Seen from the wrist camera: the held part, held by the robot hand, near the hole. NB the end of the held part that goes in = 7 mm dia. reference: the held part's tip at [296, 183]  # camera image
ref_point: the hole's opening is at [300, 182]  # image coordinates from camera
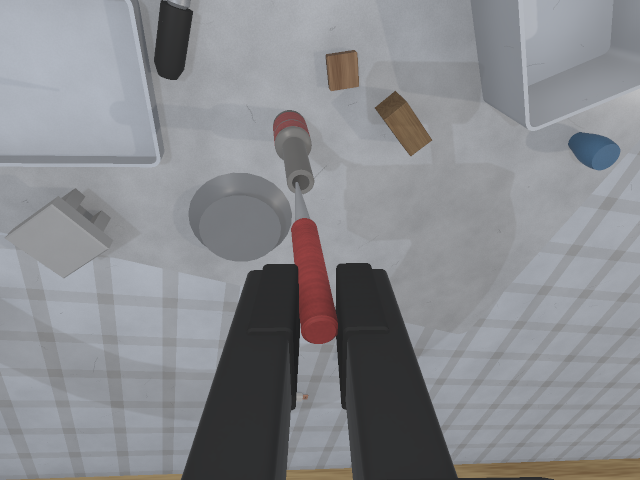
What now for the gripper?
Tilt the held part's tail end 6.0° away from the camera, pivoting on its leading end. Shift the held part 2 mm right and 11 mm away from the camera. Then push it straight in.
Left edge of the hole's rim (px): [292, 184]
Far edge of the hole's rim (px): [302, 190]
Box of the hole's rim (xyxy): [292, 174, 309, 190]
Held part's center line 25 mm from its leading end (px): [300, 205]
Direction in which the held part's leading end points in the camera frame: [-0.11, -0.50, 0.86]
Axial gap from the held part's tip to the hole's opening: 21 mm
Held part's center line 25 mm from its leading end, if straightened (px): [301, 210]
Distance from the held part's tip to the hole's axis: 11 mm
